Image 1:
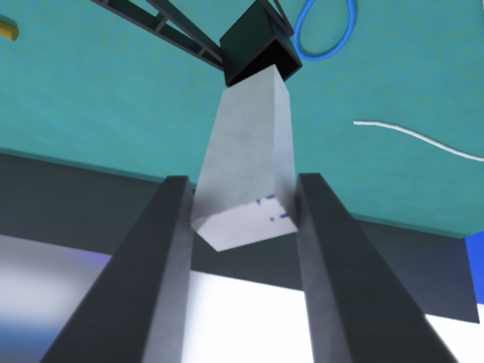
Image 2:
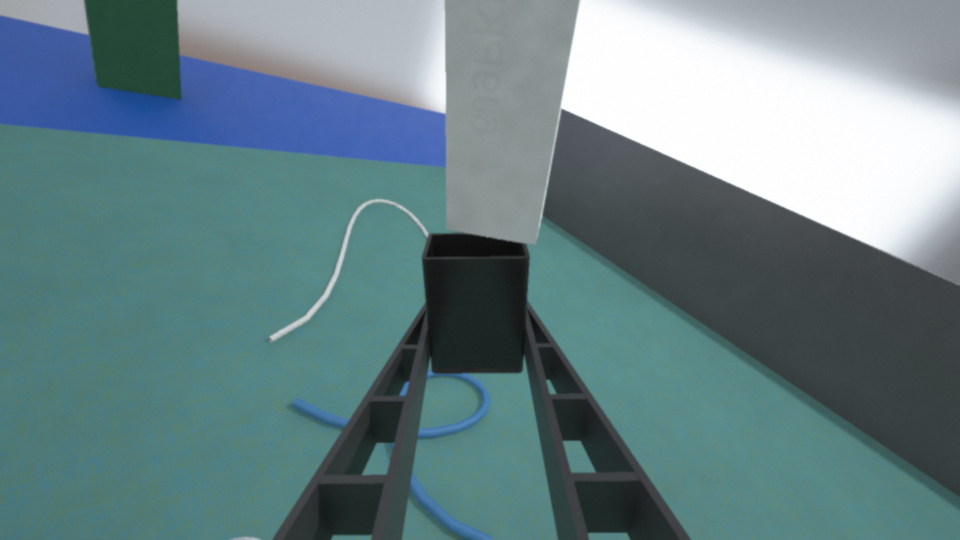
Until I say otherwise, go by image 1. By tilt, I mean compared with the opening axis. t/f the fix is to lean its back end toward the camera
false
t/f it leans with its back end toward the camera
true
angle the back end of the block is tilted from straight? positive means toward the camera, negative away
+10°
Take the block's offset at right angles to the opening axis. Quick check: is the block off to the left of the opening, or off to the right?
It's off to the left.
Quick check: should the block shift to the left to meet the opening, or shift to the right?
It should shift to the right.
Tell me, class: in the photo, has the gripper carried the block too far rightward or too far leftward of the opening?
It has carried it too far leftward.
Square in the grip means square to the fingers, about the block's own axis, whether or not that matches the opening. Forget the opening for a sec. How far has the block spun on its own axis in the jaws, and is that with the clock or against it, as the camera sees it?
29 degrees against the clock
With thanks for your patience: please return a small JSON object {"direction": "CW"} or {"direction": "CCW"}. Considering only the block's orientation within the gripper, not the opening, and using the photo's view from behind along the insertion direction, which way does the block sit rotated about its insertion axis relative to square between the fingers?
{"direction": "CCW"}
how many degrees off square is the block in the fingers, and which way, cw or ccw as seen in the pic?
29° ccw
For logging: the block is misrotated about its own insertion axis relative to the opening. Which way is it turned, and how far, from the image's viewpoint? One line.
clockwise 13 degrees
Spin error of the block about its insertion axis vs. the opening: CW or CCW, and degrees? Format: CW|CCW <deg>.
CW 13
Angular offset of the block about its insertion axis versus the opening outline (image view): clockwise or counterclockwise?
clockwise
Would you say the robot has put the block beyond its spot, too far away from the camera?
Yes
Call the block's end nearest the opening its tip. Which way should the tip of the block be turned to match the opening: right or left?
Left
